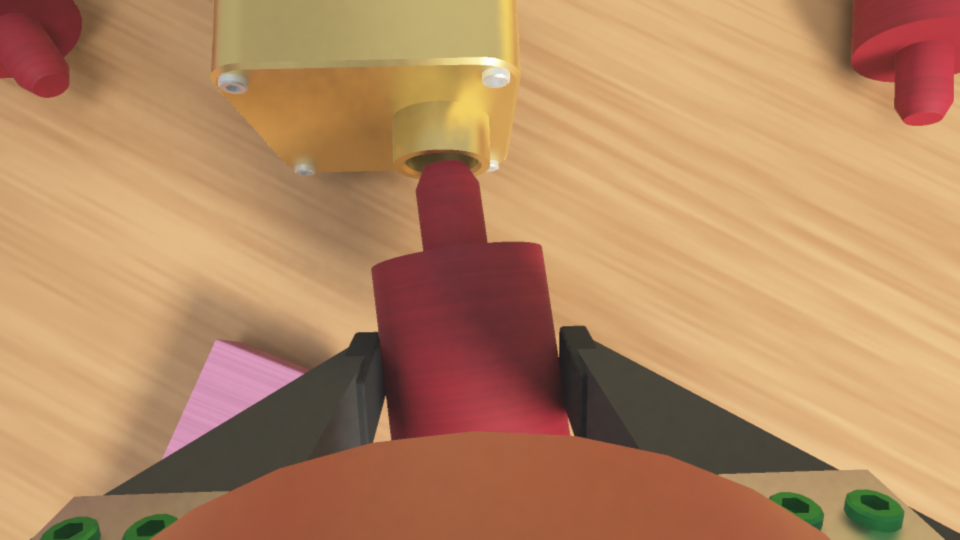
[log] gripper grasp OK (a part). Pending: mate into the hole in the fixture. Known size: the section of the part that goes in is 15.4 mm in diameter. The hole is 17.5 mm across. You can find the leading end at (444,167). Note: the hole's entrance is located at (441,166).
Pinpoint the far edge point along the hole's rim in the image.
(442,177)

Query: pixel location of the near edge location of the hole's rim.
(441,153)

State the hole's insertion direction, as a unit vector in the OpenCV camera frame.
[-0.03, -0.99, 0.16]

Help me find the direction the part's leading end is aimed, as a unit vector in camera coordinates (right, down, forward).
[-0.14, -0.98, 0.12]

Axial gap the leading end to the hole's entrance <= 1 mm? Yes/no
Yes

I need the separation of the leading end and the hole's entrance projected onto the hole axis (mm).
1 mm

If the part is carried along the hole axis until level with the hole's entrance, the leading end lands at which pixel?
(444,164)

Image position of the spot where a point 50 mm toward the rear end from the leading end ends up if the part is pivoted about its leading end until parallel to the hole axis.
(449,379)

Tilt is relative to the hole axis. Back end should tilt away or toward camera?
toward

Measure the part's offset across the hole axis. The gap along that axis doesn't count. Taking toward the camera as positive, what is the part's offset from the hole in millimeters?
2 mm

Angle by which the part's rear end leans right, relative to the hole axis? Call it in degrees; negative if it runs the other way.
6.2
